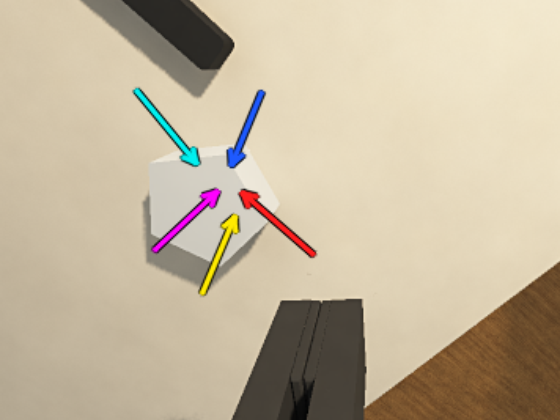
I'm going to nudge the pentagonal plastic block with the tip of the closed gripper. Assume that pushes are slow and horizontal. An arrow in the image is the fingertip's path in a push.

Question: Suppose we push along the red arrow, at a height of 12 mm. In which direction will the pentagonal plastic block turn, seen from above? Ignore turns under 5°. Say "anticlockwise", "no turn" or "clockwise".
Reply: anticlockwise
